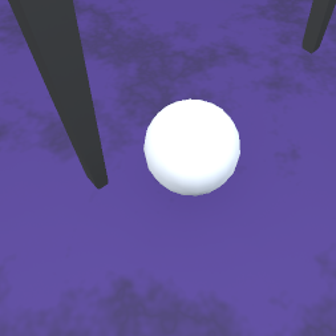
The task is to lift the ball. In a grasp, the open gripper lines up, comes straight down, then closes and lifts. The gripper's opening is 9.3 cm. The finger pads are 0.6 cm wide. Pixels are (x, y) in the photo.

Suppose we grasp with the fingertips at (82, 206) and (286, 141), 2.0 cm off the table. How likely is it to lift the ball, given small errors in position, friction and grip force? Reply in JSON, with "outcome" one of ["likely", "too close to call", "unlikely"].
{"outcome": "too close to call"}
